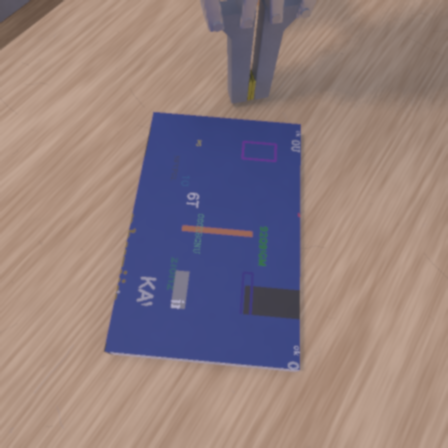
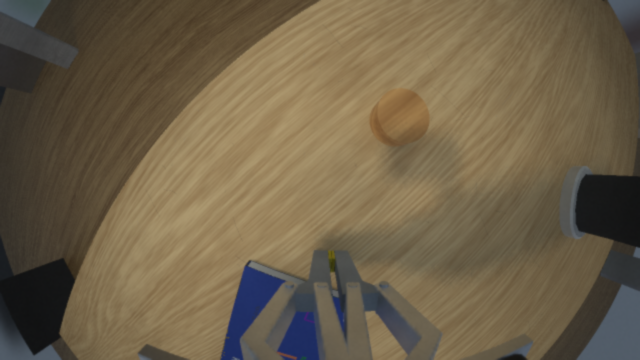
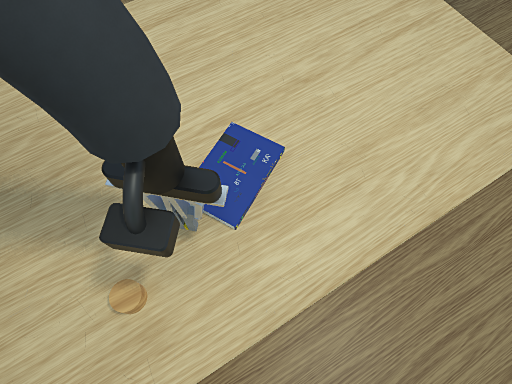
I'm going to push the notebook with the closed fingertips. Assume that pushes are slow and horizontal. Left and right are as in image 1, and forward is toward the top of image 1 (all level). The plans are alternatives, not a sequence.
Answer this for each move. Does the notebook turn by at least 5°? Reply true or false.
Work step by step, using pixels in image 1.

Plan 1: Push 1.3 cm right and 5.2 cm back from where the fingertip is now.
Center of mass: [215, 226]
Path: [248, 94] to [273, 164]
Looking along the push, its line passes 4.1 cm left of the center of mass.
Pushing on the left turns it clockwise.
Answer: true

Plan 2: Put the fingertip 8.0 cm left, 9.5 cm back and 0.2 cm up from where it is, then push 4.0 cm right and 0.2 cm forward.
Center of mass: [215, 226]
Path: [98, 230] to [175, 227]
The line of the push goes through the center of mass.
That leaves almost no lever to turn it.
Answer: false

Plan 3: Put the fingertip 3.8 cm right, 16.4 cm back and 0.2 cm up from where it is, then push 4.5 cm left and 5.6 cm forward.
Center of mass: [215, 226]
Path: [342, 372] to [239, 255]
Looking along the push, its line passes 0.1 cm left of the center of mass.
The fingertip meets that side 46° from head-on, so it slides along it, and the force ends up left of the center of mass.
That turns it clockwise.
Answer: true
